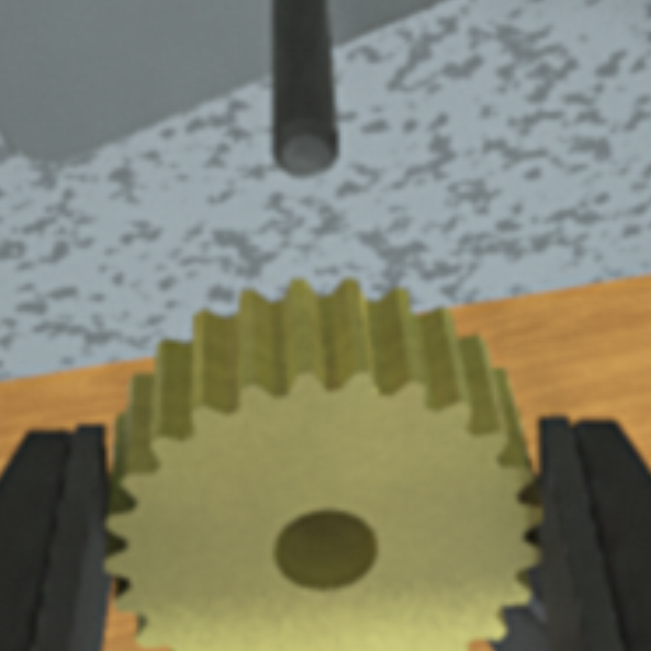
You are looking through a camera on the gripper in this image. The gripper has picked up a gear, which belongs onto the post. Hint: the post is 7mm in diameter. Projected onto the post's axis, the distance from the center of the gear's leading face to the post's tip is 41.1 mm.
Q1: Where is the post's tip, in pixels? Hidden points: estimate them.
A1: (305, 155)

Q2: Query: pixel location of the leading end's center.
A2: (317, 445)

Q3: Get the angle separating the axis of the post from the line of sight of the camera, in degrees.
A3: 33 degrees

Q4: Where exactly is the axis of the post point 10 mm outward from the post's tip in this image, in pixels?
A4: (308, 215)

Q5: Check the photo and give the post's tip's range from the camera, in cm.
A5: 16.2 cm

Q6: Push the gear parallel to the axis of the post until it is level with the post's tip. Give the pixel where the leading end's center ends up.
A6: (306, 139)

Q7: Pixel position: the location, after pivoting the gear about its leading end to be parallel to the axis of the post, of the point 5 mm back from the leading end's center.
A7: (319, 497)

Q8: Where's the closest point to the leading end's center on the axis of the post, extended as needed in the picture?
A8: (317, 465)

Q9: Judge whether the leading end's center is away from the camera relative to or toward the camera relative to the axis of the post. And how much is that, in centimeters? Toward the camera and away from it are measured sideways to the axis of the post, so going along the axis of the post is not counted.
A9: Toward, 0.2 cm

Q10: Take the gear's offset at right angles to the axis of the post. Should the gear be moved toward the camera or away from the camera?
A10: away from the camera

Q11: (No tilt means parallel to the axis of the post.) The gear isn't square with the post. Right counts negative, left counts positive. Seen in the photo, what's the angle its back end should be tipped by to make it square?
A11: 2°
